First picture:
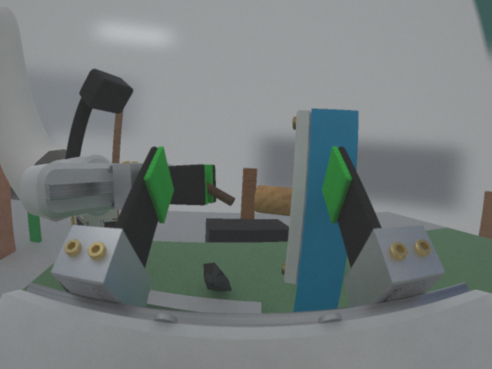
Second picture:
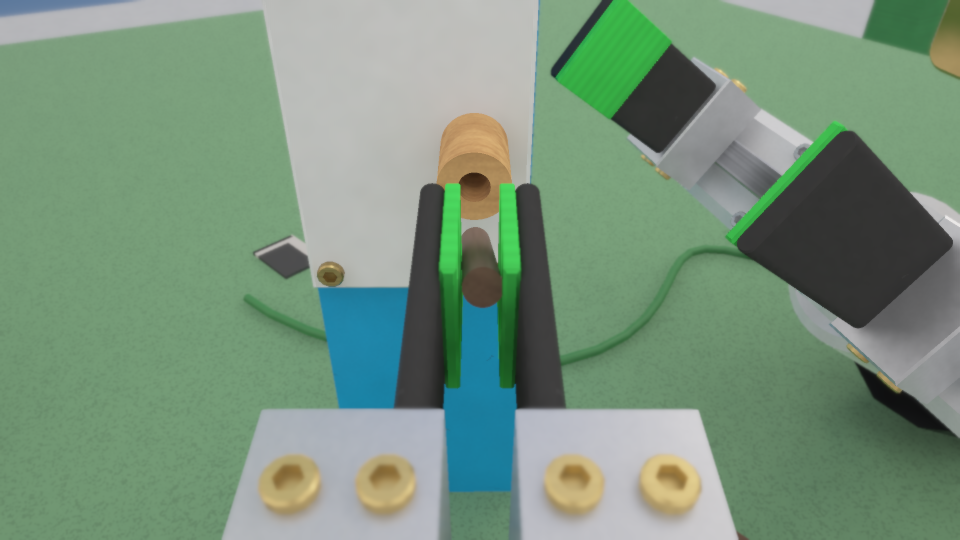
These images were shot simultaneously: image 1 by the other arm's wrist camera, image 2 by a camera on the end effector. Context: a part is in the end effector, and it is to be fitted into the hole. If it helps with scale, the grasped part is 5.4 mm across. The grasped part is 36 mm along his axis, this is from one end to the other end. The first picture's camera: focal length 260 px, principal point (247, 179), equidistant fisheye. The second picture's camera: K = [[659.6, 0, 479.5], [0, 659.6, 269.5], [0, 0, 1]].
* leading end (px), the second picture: (475, 241)
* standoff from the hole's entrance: 15 mm
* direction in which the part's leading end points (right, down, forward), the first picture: [0.85, 0.46, -0.24]
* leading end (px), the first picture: (232, 202)
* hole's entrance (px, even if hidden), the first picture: (258, 198)
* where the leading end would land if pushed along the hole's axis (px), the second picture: (475, 201)

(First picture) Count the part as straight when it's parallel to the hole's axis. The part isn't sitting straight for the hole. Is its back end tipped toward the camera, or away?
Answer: Toward
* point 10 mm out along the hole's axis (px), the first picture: (240, 197)
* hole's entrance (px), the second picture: (474, 187)

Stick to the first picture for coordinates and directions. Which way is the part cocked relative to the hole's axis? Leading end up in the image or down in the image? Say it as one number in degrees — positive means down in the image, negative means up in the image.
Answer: 23

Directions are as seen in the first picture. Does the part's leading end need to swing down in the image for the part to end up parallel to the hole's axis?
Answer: no
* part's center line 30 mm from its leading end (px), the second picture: (481, 277)
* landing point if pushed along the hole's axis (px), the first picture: (257, 204)
